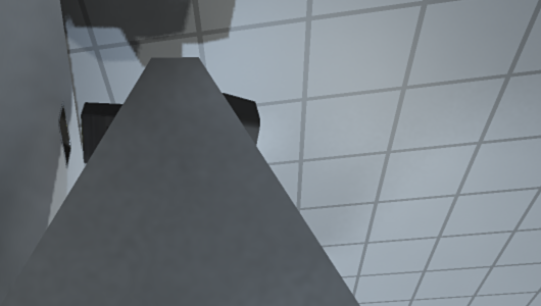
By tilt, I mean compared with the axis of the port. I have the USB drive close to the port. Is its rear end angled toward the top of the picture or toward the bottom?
Bottom

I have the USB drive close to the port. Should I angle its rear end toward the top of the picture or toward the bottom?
Top

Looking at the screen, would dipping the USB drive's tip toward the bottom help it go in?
Yes
